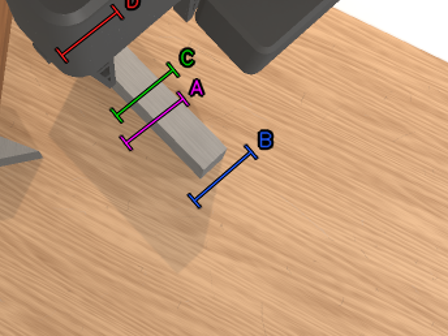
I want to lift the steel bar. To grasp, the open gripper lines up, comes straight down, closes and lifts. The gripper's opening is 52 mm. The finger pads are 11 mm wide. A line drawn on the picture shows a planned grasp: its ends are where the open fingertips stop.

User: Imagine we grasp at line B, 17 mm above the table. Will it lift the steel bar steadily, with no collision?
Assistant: No.
